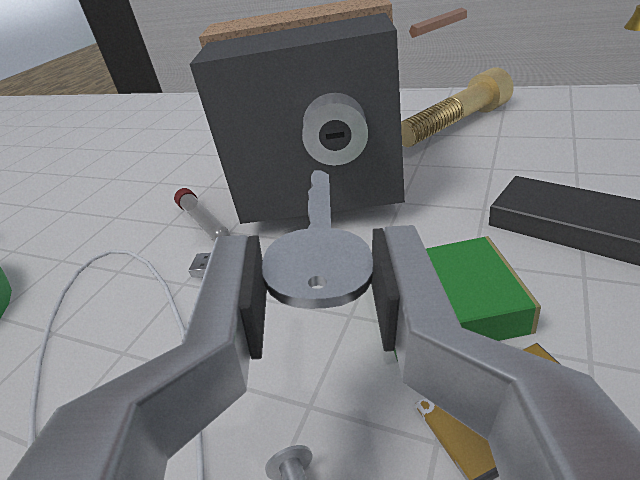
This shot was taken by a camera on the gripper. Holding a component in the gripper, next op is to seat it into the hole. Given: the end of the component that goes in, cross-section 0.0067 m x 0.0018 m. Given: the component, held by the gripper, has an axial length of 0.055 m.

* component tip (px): (317, 173)
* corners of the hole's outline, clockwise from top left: (325, 134), (344, 131), (344, 137), (326, 139)
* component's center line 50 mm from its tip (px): (317, 285)
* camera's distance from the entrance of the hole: 17.6 cm
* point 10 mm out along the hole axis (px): (336, 146)
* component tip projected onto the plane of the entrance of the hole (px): (317, 120)
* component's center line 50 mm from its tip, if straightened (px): (317, 285)
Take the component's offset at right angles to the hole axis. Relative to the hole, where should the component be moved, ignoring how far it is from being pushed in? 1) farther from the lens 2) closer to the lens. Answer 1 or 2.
1
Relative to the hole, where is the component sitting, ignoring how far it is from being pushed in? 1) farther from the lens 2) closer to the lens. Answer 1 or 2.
2
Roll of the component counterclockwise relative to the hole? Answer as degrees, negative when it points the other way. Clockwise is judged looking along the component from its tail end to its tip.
-6
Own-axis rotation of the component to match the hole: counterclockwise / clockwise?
counterclockwise
